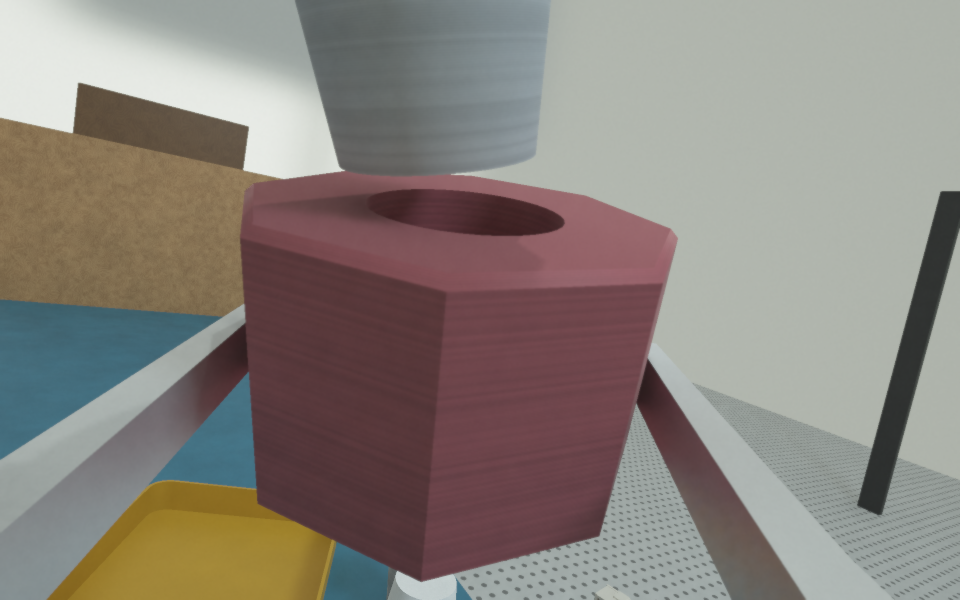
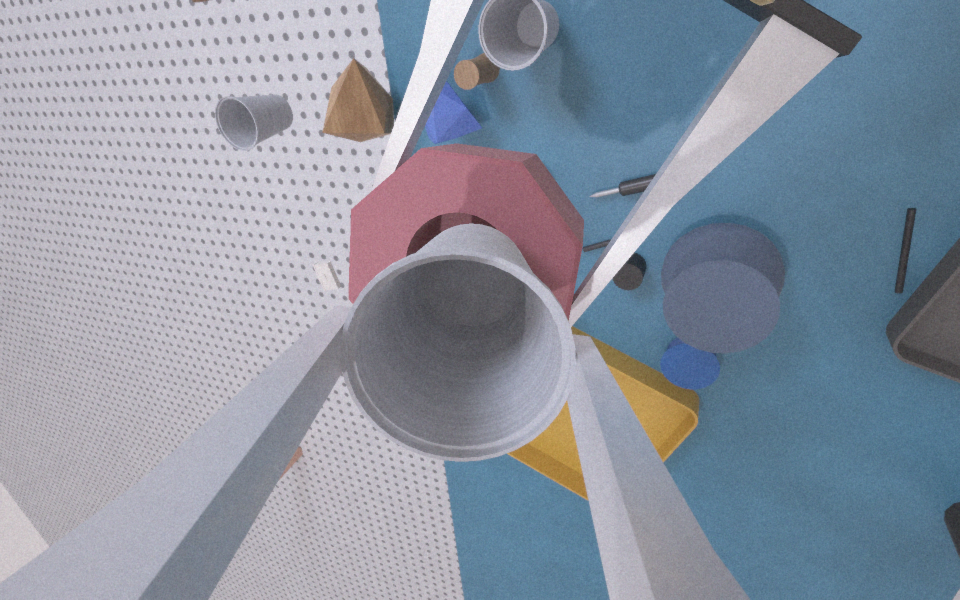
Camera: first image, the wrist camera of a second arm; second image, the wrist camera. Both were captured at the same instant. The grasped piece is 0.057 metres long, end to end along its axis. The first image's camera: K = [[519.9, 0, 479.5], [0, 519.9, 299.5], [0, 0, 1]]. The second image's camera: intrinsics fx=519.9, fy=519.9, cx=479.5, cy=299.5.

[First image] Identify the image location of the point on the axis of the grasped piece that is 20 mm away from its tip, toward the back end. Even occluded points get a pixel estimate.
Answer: (427, 24)
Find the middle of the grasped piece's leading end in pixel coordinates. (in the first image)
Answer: (438, 156)
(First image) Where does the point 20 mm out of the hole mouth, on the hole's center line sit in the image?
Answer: (477, 91)
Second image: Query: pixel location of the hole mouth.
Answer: (459, 268)
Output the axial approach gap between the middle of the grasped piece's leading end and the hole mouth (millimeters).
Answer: 9.0 mm
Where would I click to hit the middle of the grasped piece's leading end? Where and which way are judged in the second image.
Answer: (472, 277)
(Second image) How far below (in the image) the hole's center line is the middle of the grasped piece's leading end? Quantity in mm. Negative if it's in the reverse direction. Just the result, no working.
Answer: +0.1
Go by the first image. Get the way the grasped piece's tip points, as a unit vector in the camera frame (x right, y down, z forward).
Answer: [0.05, 0.91, 0.41]
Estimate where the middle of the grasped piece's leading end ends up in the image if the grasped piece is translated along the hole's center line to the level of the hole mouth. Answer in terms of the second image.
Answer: (478, 269)
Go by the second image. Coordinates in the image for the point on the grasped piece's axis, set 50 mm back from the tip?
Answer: (459, 349)
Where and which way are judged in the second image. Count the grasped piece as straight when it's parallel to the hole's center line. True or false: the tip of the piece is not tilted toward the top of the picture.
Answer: False
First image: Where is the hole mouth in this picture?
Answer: (466, 208)
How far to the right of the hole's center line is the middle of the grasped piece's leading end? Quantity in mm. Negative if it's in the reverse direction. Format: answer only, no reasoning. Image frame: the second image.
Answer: +6.3
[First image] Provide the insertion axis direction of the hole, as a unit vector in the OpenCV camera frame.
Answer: [-0.11, 0.92, 0.37]
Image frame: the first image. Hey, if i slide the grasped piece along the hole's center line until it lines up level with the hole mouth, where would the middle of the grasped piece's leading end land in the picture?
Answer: (434, 208)
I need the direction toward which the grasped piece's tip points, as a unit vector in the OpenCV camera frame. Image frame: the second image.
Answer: [0.04, -0.35, 0.94]
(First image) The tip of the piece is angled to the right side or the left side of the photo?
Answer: It is angled to the right side.
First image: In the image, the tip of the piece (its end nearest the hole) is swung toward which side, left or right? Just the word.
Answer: right
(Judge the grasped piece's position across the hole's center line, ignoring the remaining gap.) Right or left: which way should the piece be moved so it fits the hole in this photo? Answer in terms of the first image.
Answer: right
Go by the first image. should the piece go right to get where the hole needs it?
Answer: yes
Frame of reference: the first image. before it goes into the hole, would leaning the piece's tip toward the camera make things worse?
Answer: no
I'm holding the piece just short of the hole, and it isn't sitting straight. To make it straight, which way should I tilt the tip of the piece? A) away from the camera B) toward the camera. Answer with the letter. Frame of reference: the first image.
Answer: B
